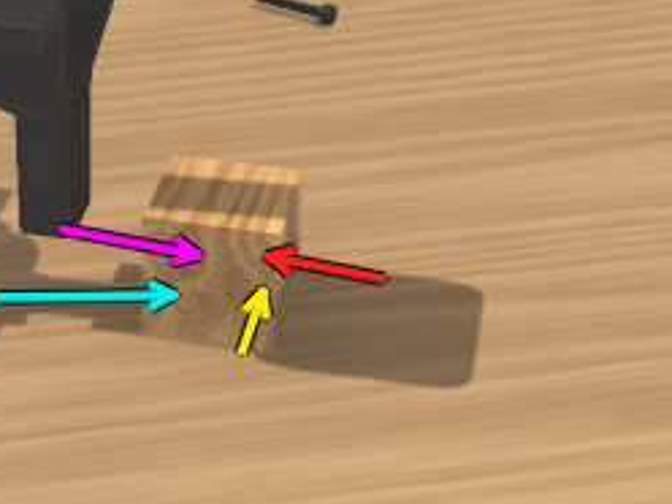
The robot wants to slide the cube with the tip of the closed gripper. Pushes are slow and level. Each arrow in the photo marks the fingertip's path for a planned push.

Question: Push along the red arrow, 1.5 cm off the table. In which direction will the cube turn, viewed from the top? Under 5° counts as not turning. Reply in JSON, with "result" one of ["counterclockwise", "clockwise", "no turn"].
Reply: {"result": "no turn"}
